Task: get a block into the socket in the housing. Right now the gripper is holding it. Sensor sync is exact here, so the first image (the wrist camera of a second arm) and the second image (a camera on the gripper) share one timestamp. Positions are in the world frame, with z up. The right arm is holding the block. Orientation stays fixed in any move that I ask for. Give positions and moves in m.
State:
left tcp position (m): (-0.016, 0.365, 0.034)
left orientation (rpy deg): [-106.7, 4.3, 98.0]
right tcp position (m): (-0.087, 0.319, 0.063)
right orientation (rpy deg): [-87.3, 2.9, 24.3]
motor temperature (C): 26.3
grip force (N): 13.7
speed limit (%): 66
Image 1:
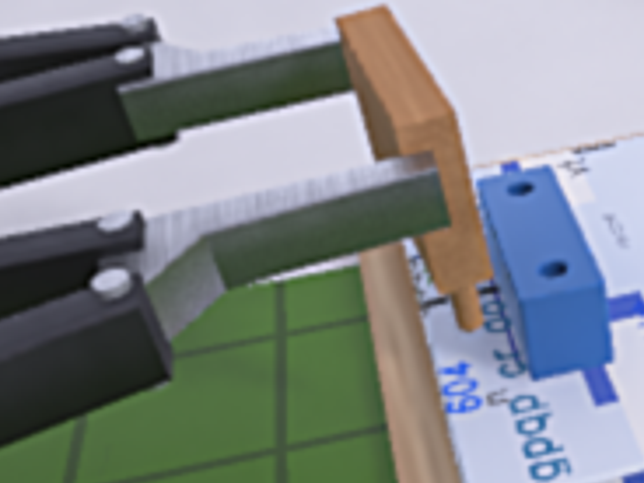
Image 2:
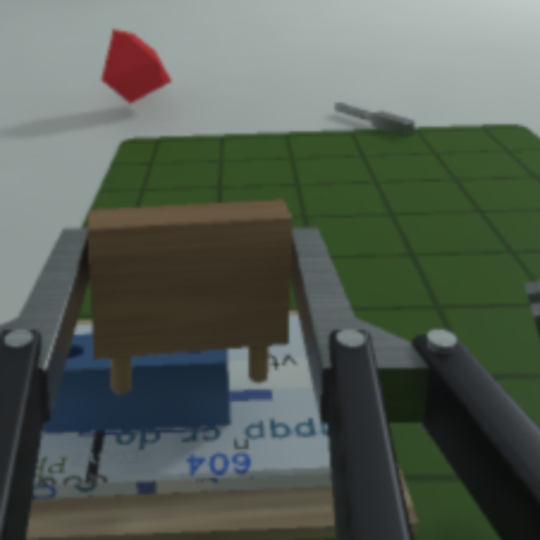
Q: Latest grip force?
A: 13.7 N

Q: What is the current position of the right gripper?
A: (-0.087, 0.319, 0.063)

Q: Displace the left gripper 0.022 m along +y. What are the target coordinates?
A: (-0.016, 0.387, 0.034)
